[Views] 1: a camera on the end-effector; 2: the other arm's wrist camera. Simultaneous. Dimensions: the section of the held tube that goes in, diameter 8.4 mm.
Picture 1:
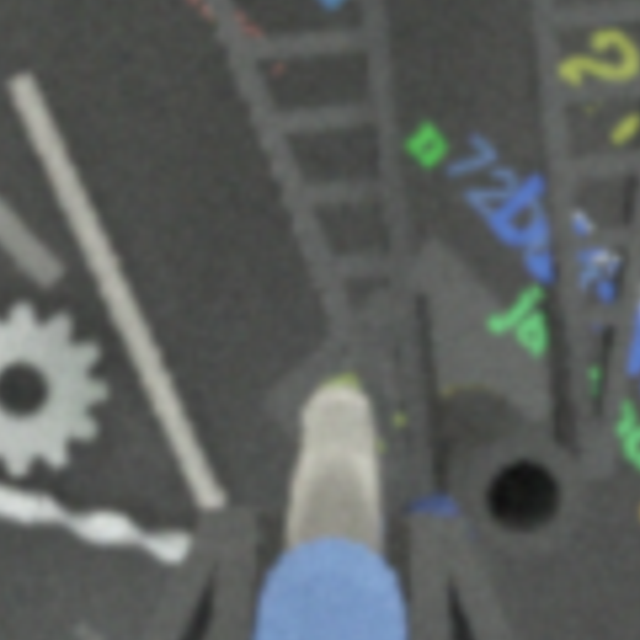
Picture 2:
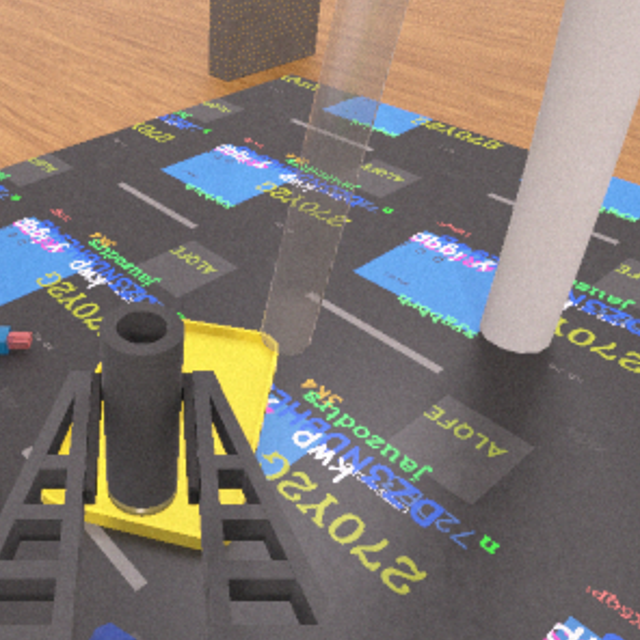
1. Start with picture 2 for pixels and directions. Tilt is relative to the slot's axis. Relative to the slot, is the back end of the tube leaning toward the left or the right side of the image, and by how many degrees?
Toward the right side, 4.4 degrees
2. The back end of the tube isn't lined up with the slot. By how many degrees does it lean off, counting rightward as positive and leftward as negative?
+4.4°
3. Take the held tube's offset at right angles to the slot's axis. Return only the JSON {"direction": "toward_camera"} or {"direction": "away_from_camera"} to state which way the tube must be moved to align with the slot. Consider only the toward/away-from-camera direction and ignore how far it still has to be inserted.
{"direction": "away_from_camera"}
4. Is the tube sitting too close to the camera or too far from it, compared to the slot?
Too close
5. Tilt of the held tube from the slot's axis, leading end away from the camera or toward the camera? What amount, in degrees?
away, 0.1 degrees
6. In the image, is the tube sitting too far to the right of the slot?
Yes
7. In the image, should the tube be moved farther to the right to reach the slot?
No
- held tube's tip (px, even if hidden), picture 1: (338, 417)
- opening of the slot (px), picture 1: (523, 497)
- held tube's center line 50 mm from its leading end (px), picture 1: (335, 501)
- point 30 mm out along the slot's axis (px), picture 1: (570, 551)
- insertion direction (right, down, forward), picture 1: [-0.07, -0.08, 0.99]
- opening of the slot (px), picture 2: (142, 327)
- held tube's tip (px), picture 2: (284, 340)
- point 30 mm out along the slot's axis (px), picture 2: (142, 188)
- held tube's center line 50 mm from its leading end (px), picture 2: (362, 39)
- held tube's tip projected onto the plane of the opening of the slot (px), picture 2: (278, 380)
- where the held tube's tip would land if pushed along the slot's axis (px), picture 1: (333, 406)
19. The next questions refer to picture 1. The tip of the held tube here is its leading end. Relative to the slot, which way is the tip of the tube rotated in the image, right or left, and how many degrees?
Right, 4.4 degrees
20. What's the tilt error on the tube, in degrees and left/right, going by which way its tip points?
4.4° right
